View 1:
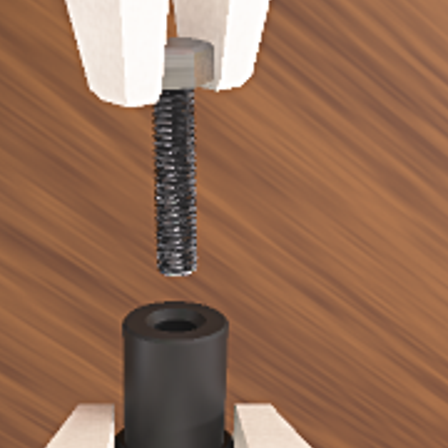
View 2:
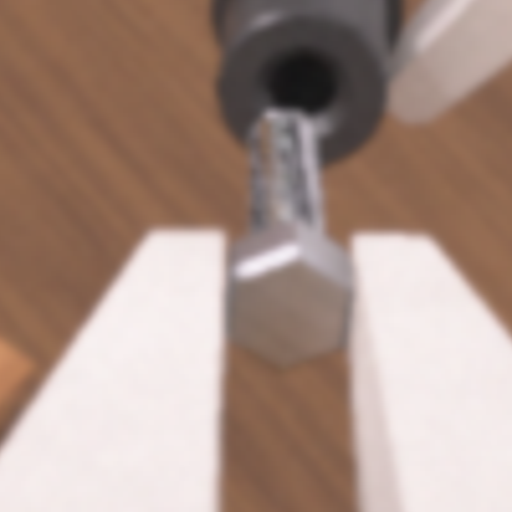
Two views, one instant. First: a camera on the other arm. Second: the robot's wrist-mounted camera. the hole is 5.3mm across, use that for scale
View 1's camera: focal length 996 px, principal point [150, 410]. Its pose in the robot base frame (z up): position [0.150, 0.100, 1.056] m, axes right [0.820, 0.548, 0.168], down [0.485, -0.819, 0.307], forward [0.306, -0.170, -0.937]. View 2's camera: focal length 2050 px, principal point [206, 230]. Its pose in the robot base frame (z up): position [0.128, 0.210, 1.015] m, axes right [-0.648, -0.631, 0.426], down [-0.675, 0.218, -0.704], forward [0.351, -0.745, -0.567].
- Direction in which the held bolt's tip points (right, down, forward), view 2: [0.02, -0.44, 0.90]
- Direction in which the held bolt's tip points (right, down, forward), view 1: [0.03, 0.87, 0.49]
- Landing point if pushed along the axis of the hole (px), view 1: [176, 314]
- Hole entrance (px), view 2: [302, 93]
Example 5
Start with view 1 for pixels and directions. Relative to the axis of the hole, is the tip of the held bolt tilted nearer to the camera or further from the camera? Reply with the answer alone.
Further
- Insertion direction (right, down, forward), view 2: [0.06, -0.44, 0.89]
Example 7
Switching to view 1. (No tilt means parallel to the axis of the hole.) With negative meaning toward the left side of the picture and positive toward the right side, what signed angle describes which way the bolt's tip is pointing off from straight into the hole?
+2°
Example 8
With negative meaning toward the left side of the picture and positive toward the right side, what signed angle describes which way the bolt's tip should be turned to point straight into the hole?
-2°
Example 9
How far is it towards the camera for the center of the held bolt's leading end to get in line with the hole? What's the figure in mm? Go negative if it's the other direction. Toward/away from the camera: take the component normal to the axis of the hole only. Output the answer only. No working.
1.8
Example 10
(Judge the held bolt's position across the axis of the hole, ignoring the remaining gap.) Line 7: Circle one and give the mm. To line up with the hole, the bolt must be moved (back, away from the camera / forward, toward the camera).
Forward, toward the camera, 1.8 mm
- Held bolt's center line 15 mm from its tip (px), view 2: [286, 233]
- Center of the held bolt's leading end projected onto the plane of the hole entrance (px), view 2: [285, 110]
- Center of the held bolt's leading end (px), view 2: [283, 141]
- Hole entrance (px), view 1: [175, 319]
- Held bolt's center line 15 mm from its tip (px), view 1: [174, 144]
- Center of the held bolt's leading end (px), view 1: [177, 269]
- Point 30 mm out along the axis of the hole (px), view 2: [291, 280]
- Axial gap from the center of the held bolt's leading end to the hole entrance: 5.8 mm
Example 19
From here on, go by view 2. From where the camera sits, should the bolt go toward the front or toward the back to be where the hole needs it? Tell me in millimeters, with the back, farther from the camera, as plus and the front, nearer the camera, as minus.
-1.4 mm
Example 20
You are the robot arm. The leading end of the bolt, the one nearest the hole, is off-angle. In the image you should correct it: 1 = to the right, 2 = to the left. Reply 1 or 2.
1
